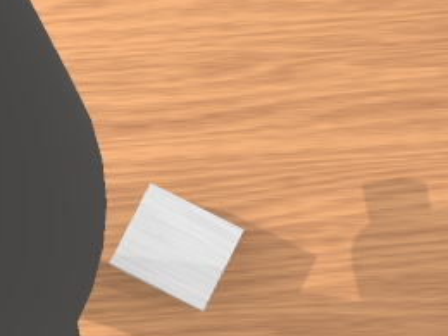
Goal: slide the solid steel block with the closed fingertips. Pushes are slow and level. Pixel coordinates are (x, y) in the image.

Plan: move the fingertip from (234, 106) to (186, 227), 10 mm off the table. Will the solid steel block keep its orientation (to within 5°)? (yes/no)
yes

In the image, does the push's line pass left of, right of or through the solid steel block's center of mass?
Through it

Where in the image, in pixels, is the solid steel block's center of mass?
(177, 249)
